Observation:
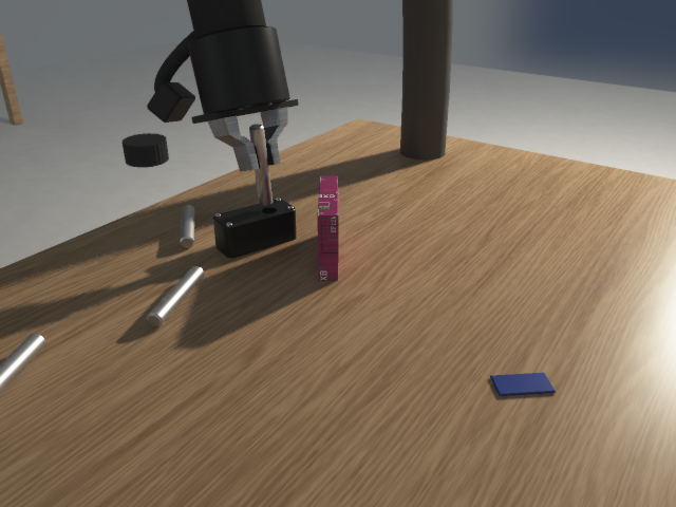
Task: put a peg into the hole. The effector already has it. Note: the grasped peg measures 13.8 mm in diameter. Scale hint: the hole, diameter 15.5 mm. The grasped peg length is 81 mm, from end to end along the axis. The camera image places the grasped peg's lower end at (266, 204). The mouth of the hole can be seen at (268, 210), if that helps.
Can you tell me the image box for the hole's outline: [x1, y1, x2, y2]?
[261, 207, 276, 213]

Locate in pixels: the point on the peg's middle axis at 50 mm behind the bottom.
(260, 157)

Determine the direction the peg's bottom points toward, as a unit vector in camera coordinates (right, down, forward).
[0.05, 0.85, 0.53]

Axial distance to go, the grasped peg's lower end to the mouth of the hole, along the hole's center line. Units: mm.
5.5 mm

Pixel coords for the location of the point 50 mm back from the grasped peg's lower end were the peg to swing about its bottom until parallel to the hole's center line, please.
(263, 155)

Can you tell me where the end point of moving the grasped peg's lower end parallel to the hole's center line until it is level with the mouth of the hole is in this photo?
(266, 209)

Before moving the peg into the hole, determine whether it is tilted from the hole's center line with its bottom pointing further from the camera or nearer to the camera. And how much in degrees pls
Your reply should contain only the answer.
Further, 3°

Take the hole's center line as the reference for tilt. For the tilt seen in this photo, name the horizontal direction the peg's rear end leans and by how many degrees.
Left, 4°

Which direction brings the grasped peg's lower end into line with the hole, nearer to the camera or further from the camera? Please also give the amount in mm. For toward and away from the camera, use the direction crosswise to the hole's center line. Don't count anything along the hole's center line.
Can't tell exactly from this view: somewhere between 11.0 mm nearer and 1.0 mm further. I'd look again from closer, or from another side.
